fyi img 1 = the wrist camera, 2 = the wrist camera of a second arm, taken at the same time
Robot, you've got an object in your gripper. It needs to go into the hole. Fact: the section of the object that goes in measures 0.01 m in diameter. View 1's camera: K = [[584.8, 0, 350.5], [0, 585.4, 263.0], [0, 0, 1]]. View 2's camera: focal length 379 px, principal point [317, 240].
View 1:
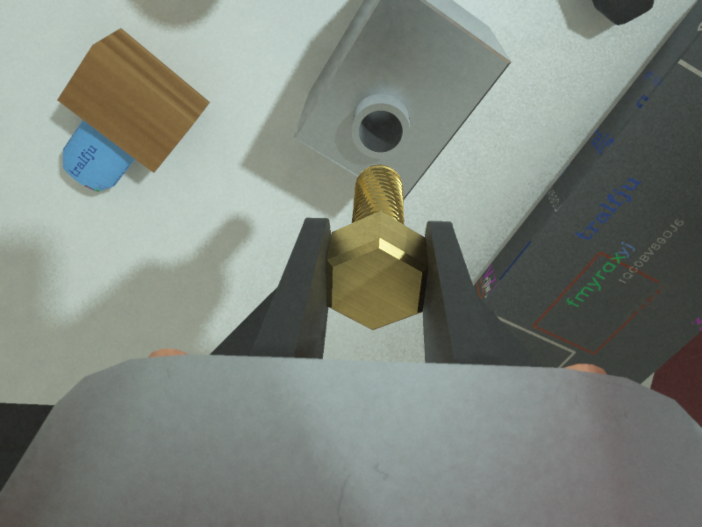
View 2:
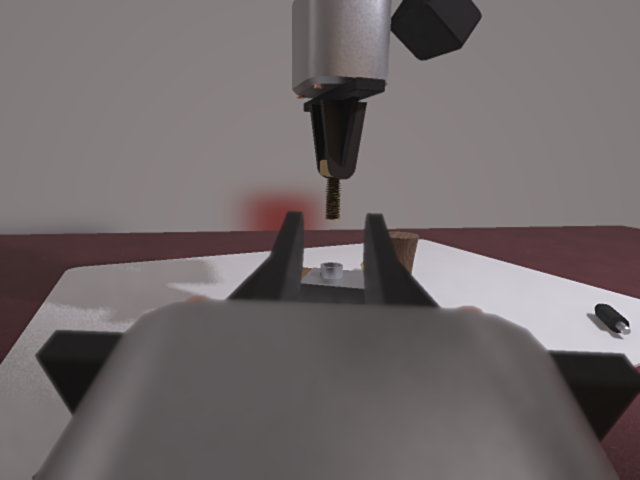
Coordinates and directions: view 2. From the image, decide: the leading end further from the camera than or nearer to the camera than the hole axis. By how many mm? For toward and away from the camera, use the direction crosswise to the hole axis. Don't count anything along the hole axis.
0.0 mm
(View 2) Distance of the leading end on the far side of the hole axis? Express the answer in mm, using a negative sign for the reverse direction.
0.0
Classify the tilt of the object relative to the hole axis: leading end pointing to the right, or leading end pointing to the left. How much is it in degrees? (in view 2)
0°
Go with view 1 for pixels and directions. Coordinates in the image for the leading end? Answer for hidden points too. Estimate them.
[379, 185]
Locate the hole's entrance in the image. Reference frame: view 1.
[380, 131]
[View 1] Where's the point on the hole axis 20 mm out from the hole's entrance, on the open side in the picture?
[379, 165]
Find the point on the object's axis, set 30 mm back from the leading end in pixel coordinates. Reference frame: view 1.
[376, 267]
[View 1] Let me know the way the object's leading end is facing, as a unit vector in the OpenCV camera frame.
[0.05, -0.56, 0.83]
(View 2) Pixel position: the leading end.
[332, 219]
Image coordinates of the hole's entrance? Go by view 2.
[331, 265]
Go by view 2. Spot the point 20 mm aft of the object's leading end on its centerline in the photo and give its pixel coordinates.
[333, 187]
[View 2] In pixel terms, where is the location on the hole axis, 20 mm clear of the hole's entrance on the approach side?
[332, 234]
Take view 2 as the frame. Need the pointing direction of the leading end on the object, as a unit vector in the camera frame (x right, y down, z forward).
[-0.02, 0.98, 0.20]
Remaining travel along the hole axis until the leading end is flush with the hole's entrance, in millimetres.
29.8 mm
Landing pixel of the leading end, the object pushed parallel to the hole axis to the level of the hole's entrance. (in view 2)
[331, 265]
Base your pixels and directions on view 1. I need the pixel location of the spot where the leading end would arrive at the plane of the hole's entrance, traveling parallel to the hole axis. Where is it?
[380, 131]
